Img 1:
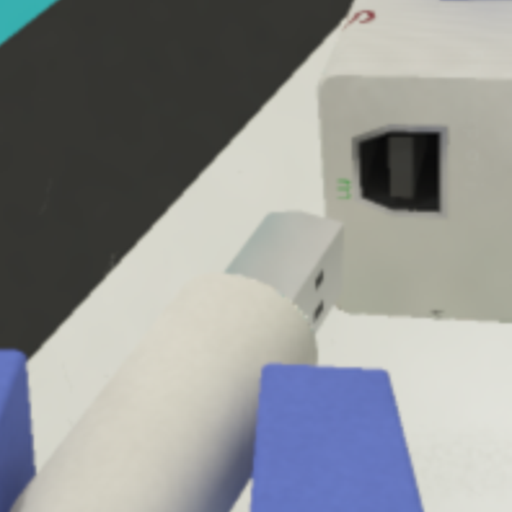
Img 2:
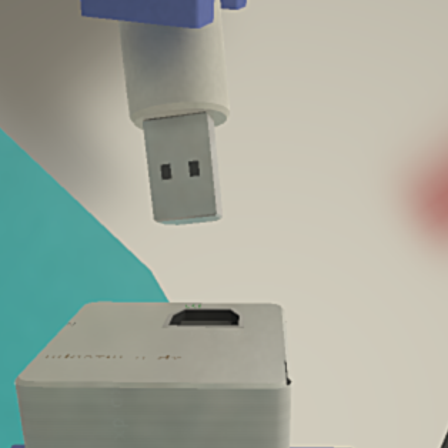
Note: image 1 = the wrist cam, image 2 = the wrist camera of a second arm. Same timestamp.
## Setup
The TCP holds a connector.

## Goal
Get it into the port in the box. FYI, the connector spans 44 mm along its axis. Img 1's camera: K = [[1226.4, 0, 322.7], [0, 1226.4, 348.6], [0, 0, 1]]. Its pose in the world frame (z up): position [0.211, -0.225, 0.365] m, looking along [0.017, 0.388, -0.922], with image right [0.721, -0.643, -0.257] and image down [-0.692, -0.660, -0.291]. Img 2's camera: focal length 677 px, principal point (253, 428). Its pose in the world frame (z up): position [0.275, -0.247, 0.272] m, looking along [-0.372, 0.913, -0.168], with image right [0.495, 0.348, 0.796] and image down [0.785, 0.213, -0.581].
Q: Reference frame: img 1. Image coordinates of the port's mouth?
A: (400, 171)

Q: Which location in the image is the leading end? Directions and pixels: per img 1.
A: (306, 246)

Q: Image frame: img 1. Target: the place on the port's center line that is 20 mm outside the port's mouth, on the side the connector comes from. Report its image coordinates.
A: (367, 287)

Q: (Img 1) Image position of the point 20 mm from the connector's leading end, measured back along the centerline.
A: (205, 392)

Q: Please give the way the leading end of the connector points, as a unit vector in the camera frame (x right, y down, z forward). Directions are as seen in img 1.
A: [0.39, -0.64, 0.67]

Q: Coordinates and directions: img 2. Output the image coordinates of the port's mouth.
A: (205, 317)

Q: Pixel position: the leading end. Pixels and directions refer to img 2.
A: (191, 221)

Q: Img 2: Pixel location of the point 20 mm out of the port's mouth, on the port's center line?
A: (201, 145)

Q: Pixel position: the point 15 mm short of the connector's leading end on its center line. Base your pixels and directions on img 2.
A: (178, 95)

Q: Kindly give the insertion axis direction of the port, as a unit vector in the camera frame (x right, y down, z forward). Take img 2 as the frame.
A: [0.00, 0.91, 0.42]

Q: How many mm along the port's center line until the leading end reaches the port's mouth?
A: 11 mm

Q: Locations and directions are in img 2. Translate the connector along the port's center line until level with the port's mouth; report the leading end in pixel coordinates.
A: (194, 303)

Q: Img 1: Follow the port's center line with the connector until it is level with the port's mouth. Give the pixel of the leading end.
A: (328, 188)

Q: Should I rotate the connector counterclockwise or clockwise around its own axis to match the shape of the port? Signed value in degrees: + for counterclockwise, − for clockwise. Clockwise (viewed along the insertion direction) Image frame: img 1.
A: 6

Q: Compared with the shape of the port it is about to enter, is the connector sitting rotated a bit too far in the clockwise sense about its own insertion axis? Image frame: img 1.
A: Yes

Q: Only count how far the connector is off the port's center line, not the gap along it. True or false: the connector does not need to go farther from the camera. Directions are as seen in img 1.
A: True

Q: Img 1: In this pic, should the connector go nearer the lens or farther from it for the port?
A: Nearer

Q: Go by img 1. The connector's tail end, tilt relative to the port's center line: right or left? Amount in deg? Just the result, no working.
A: 10 degrees left

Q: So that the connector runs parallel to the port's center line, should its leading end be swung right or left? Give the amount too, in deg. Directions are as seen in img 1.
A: 10 degrees left

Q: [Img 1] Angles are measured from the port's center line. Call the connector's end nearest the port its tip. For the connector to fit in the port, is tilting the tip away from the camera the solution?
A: Yes

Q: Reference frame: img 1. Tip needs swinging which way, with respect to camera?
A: Away from the camera.
